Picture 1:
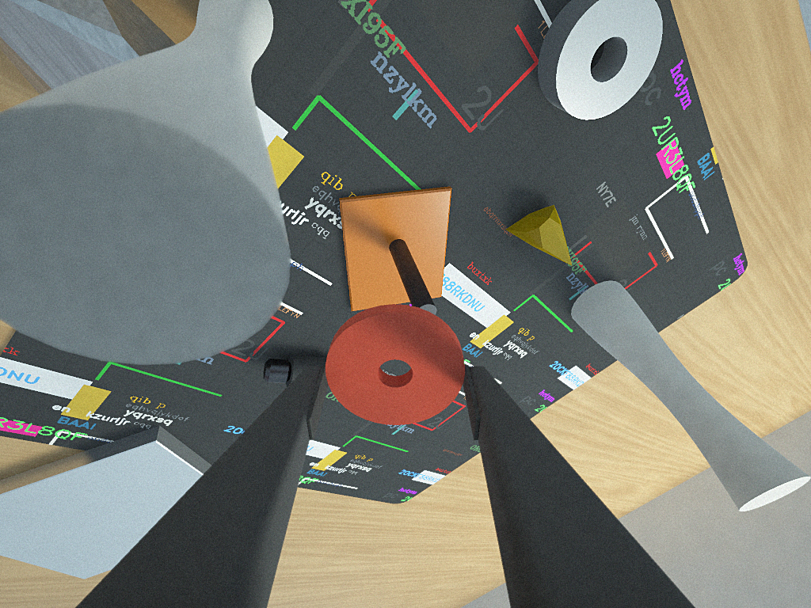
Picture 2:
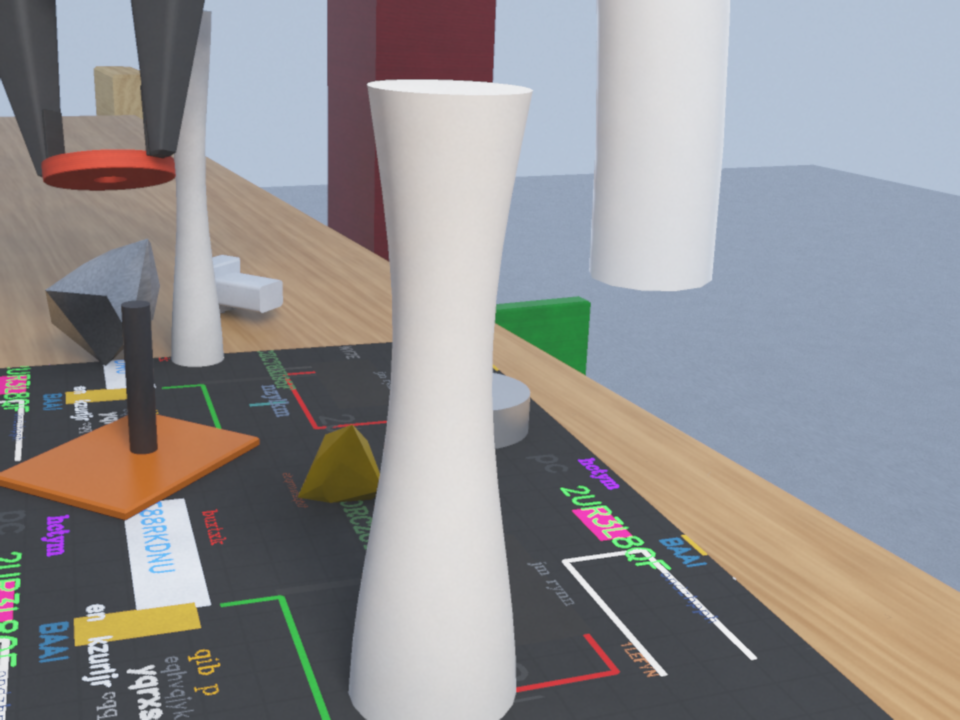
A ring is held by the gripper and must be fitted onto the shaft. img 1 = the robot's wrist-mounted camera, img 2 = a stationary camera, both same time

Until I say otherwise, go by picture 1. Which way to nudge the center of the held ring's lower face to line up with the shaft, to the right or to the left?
right
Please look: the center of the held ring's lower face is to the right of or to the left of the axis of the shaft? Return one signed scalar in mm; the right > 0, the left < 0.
-16.5
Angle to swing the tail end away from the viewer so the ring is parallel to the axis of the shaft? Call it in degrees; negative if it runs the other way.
17
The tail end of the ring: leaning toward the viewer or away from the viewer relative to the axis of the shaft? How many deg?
17 degrees toward
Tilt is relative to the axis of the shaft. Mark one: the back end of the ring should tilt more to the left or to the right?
right
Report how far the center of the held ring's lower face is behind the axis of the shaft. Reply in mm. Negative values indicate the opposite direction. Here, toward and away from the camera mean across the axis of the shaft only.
-21.0
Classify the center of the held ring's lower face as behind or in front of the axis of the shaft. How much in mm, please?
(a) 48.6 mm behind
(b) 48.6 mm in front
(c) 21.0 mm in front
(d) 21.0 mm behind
c
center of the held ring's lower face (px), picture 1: (395, 362)
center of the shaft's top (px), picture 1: (426, 312)
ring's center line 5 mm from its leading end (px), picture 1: (395, 372)
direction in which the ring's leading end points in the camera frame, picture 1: [0.00, -0.47, 0.88]
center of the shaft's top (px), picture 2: (135, 304)
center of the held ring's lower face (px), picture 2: (110, 179)
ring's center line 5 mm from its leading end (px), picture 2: (109, 164)
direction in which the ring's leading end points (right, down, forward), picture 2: [0.09, 1.00, 0.00]
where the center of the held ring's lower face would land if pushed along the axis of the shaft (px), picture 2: (117, 284)
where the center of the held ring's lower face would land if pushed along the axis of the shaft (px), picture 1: (373, 291)
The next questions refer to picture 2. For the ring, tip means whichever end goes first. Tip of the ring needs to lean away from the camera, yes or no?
Yes
